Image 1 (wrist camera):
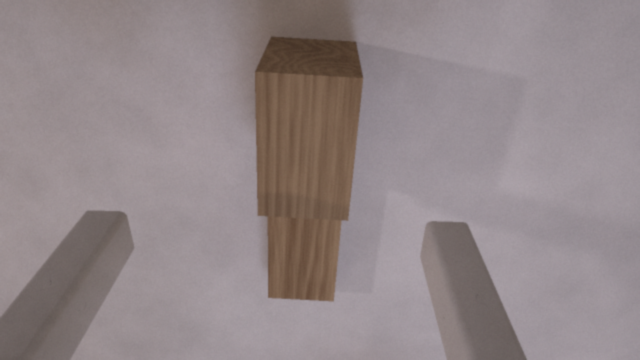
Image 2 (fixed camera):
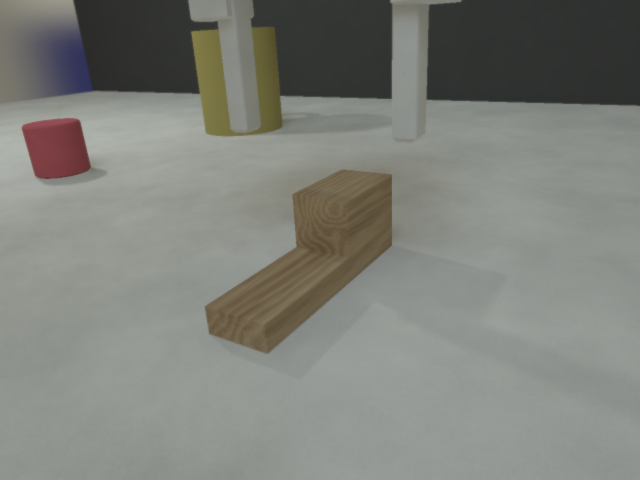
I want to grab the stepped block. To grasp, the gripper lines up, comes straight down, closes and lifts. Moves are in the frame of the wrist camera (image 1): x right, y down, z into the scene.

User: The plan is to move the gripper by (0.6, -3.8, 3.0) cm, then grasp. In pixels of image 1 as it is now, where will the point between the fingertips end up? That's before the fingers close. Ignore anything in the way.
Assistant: (306, 95)

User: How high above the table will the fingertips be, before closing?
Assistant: 1.4 cm

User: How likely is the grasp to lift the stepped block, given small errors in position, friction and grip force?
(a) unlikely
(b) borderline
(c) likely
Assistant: c

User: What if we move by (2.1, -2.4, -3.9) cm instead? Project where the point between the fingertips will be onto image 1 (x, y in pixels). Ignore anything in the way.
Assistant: (390, 102)

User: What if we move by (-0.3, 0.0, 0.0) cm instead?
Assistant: (263, 232)

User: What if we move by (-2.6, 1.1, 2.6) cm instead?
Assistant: (196, 259)
